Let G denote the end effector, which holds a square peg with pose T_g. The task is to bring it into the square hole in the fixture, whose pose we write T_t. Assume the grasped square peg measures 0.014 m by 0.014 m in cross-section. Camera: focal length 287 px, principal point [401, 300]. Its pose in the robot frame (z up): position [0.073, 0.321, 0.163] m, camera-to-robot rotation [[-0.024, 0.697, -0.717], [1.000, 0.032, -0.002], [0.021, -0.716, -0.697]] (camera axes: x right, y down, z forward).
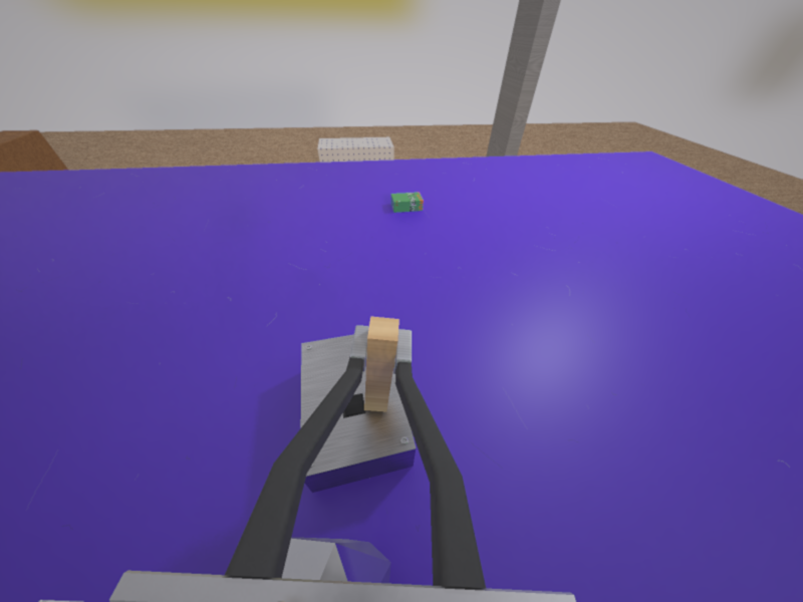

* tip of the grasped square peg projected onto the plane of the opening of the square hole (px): [376, 402]
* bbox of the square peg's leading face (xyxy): [364, 389, 388, 411]

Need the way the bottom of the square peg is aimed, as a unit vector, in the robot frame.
[0.03, -0.09, -1.00]
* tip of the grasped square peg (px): [376, 400]
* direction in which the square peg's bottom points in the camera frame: [-0.11, 0.73, 0.67]
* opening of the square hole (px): [353, 405]
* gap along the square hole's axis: 3.3 mm

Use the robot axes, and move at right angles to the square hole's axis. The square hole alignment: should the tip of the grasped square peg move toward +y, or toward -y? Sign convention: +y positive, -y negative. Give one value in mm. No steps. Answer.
-14.9

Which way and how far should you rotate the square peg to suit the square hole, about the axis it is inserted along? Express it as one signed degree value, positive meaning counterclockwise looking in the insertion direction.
+15°

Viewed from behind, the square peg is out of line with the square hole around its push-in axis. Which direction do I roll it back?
Counterclockwise
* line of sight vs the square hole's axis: 27°

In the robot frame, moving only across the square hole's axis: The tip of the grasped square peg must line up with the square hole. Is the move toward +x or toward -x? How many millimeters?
2.1 mm +x

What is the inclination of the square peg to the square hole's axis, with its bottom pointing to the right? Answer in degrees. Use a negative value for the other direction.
-5

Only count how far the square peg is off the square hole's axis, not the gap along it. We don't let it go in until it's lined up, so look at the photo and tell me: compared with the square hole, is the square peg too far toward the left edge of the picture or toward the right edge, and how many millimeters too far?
Toward the right edge, 15.0 mm
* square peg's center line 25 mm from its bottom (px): [378, 379]
